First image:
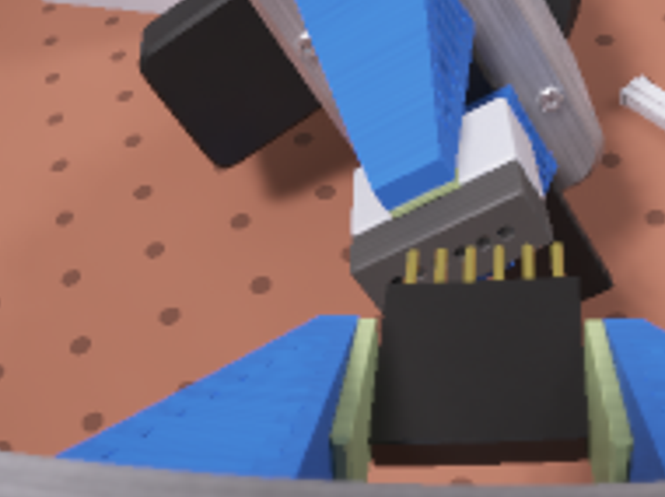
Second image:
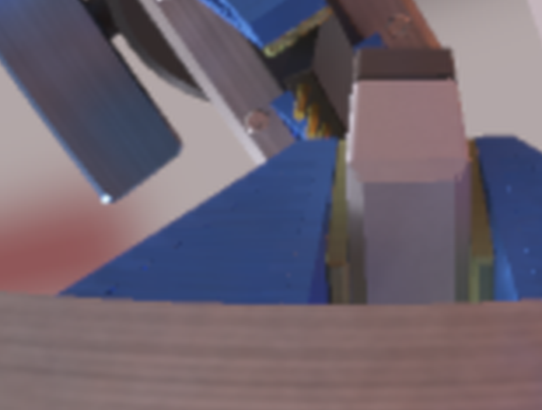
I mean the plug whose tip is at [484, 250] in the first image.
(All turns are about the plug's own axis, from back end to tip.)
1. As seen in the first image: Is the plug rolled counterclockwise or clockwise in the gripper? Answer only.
counterclockwise
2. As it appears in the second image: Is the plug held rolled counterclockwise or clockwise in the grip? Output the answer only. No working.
clockwise
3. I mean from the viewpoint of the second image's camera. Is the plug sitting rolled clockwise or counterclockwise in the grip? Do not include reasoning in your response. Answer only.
clockwise
